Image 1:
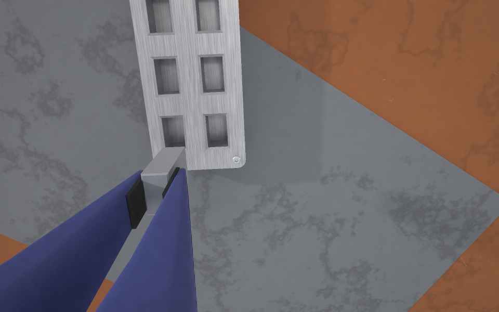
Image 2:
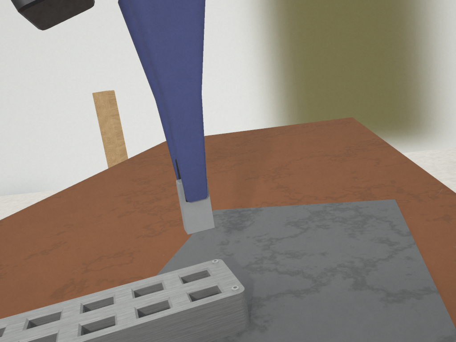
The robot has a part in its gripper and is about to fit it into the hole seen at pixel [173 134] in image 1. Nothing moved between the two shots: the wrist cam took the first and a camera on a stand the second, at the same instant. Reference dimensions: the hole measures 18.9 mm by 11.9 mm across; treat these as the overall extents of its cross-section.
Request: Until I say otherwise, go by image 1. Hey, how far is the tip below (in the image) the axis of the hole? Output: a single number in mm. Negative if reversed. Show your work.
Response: Tip at (176, 163), hole at (173, 134)
Gap along the axis ≈ 37.3 mm
Pushed straight in, it lands at (188, 141)
Its miss has a component of 7.4 px toward the bottom of the picture
Scale that way ≈ 1.66 px/mm
Offset = 7.4 / 1.66 = 4.5 mm
Answer: 4.5
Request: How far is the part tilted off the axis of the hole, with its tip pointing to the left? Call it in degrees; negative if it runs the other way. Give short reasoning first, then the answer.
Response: Tip at (176, 163)
30 mm back along its center line: (159, 191)
If it were straight, that would be at (161, 191)
The difference has a component of 1.9 px to the left
At about 2.64 px/mm, that's 1.9 / 2.64 = 0.7 mm
Its back end leans asin(0.7 / 30) = 1° that way, so its tip points to the right
Answer: -1
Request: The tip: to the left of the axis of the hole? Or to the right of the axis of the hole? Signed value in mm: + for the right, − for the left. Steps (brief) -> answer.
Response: Tip at (176, 163), hole at (173, 134)
Gap along the axis ≈ 37.3 mm
Pushed straight in, it lands at (188, 141)
Its miss has a component of 14.7 px to the right
Scale that way ≈ 1.73 px/mm
Offset = 14.7 / 1.73 = 8.5 mm
Answer: 8.5
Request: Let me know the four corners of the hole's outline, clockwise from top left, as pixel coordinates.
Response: (160, 118), (181, 117), (185, 149), (165, 150)
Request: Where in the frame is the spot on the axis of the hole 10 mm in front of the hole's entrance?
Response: (169, 138)
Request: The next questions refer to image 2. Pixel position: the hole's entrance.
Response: (204, 291)
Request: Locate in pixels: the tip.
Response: (199, 229)
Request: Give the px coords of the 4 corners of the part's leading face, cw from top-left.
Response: (185, 230), (209, 224), (213, 228), (188, 234)
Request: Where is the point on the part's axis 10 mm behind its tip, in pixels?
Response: (196, 214)
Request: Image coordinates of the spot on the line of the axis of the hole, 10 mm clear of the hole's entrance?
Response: (202, 276)
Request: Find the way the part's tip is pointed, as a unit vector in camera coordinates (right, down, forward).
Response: [0.14, 0.97, 0.22]
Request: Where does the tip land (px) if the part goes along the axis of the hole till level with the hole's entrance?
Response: (208, 283)
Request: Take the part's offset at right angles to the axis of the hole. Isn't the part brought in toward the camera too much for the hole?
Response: No
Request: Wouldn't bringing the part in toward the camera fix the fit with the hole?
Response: Yes
